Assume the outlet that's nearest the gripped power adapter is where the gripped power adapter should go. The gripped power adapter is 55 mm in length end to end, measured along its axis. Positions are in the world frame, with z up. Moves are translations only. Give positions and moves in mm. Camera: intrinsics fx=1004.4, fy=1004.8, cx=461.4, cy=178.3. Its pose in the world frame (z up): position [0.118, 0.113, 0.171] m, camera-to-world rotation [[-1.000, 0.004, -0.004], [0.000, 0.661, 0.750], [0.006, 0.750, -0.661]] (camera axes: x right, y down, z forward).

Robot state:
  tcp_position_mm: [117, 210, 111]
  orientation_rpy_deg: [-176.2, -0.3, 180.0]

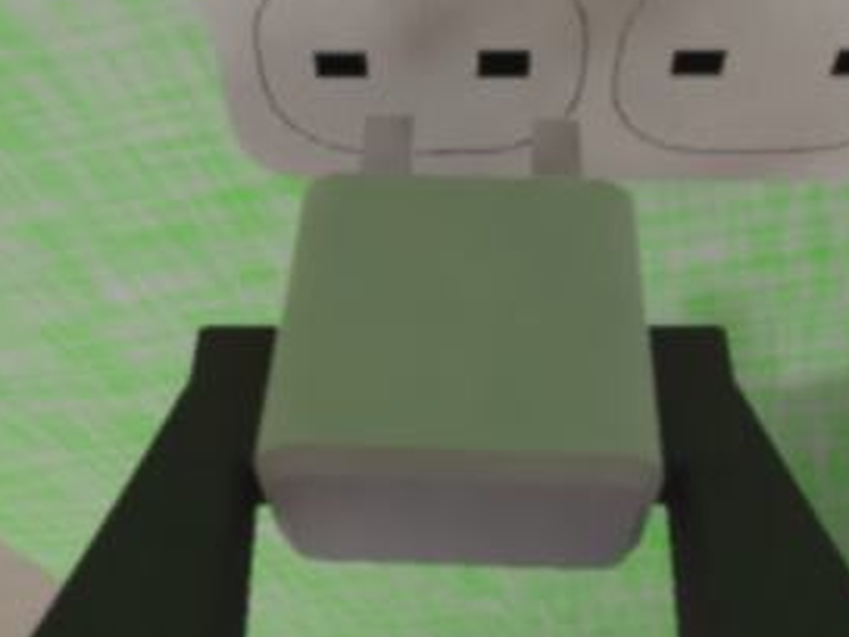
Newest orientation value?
[-176.2, -0.3, 180.0]

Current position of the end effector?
[117, 210, 111]
